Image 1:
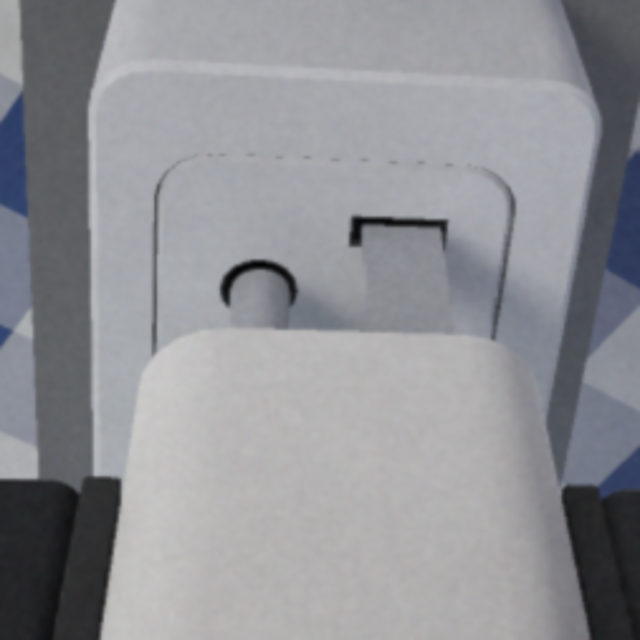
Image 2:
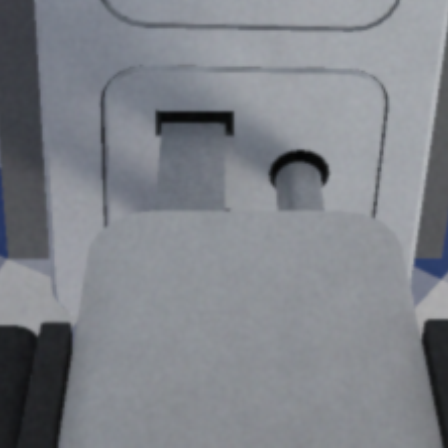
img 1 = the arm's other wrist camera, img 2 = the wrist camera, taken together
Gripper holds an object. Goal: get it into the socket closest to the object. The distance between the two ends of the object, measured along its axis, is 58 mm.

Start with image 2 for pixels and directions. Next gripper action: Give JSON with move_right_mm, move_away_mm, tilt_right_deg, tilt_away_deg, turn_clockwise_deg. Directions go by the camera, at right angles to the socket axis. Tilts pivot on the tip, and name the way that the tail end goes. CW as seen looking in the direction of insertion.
{"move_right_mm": 0.1, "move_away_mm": -0.3, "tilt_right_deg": 0, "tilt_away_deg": 0, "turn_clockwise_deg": 0}
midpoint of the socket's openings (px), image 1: (330, 292)
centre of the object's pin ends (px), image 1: (331, 291)
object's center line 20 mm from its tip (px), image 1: (335, 471)
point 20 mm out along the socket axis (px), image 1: (333, 473)
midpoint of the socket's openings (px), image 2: (243, 173)
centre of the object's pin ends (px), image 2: (241, 176)
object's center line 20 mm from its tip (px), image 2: (245, 322)
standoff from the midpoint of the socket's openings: 0.2 mm
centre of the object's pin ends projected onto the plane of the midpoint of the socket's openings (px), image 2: (241, 175)
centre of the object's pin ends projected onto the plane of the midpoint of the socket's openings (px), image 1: (331, 289)
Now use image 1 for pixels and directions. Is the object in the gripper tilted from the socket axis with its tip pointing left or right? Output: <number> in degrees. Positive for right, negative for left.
0
